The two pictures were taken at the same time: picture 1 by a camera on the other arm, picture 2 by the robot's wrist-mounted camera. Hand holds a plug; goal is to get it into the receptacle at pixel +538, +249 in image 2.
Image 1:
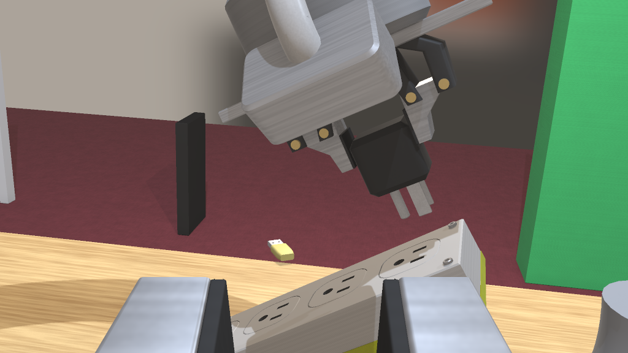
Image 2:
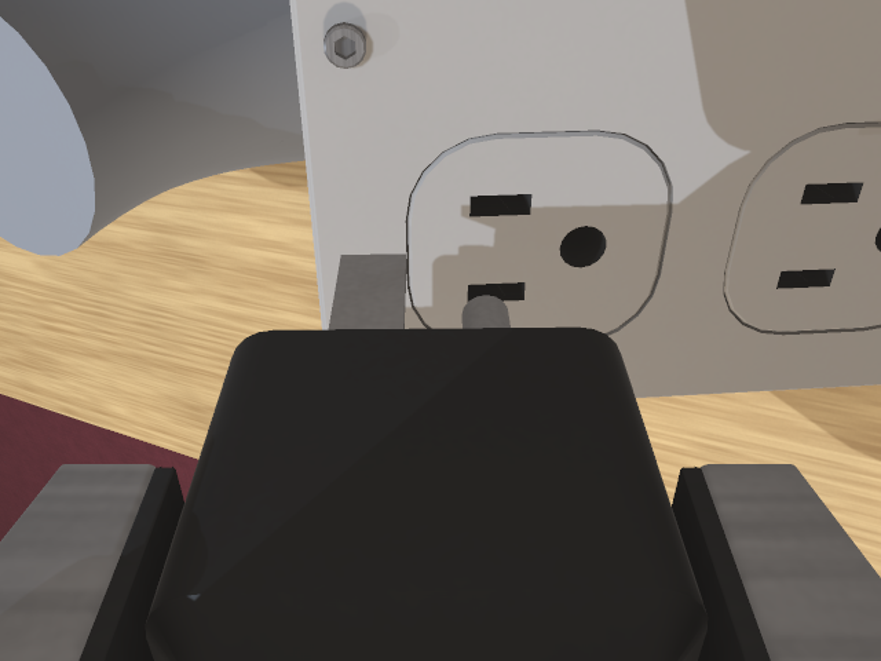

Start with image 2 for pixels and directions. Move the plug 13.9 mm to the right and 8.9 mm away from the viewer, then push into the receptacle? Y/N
No. Swing the plug's back end 4° to the right, pivoting on its tip. Then make that move, and slide it straight in.
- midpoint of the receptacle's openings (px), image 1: (409, 258)
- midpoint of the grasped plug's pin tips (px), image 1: (417, 213)
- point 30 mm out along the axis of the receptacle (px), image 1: (381, 206)
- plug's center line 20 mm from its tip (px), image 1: (400, 176)
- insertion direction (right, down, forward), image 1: [0.48, 0.87, 0.13]
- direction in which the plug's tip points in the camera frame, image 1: [0.42, 0.89, 0.15]
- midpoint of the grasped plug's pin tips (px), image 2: (427, 312)
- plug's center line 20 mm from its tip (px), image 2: (428, 448)
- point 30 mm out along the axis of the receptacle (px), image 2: (594, 399)
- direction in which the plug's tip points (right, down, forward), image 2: [-0.02, -0.57, 0.82]
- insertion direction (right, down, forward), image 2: [-0.09, -0.57, 0.81]
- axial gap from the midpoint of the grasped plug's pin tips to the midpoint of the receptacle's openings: 21.0 mm
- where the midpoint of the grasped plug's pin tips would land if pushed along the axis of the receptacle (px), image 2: (414, 217)
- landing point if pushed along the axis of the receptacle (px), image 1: (437, 250)
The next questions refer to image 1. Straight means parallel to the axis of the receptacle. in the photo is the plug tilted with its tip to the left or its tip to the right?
left
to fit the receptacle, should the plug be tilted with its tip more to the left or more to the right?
right
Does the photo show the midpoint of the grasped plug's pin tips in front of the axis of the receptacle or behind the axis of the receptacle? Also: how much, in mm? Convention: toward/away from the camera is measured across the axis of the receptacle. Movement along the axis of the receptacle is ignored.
in front, 9.0 mm
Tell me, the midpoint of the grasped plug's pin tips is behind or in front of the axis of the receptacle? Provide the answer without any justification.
in front
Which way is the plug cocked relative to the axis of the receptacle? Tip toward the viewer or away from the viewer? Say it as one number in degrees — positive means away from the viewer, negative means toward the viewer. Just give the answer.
+1
